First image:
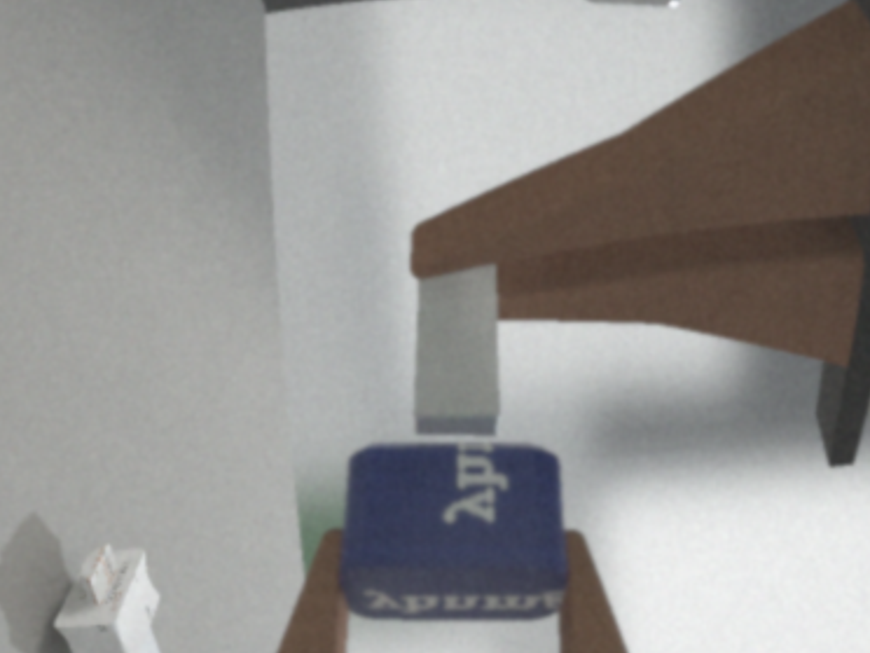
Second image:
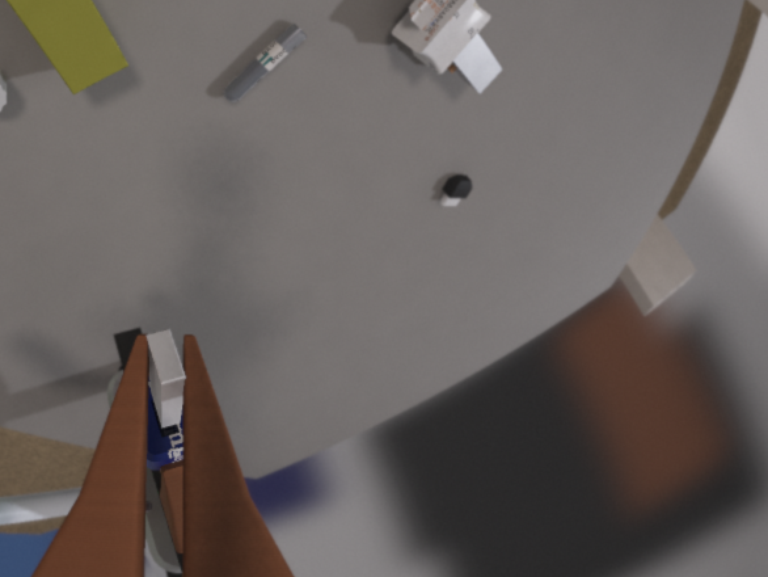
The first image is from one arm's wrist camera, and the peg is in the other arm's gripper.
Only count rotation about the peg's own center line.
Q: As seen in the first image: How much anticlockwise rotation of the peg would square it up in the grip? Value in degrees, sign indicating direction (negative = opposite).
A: +16.9

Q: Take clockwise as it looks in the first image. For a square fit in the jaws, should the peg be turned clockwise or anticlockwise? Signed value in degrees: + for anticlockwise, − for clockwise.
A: +16.9

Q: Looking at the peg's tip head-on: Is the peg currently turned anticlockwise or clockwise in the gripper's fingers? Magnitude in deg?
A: clockwise, 16.9°

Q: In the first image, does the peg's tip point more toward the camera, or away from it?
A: toward

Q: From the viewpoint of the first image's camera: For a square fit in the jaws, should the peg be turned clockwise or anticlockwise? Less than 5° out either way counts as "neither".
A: anticlockwise
